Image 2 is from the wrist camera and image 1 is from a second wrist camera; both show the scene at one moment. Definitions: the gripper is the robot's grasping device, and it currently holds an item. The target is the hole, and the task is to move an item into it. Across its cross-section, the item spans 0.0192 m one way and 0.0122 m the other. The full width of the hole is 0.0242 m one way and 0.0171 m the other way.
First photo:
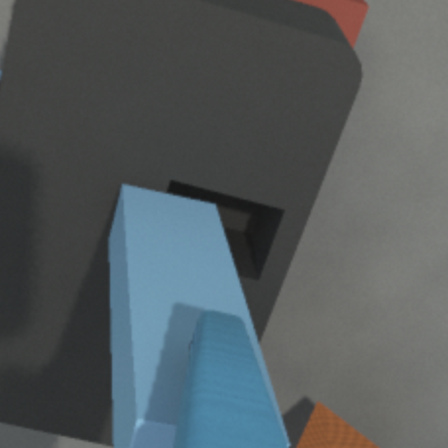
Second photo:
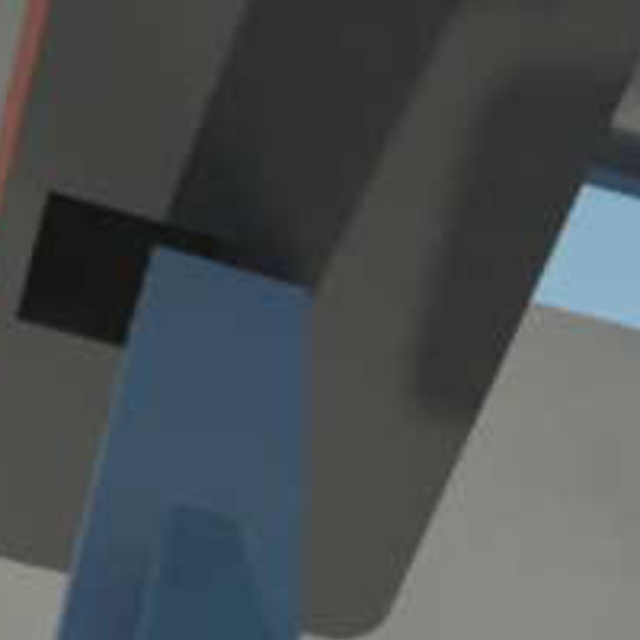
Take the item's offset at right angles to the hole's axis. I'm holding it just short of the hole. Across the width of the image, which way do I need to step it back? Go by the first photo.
To the right.

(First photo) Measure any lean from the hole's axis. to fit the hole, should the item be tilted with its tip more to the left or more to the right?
right

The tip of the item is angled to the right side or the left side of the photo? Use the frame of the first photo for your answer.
It is angled to the left side.

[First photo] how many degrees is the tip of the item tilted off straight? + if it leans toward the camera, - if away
-3°

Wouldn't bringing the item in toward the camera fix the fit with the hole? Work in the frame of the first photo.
No
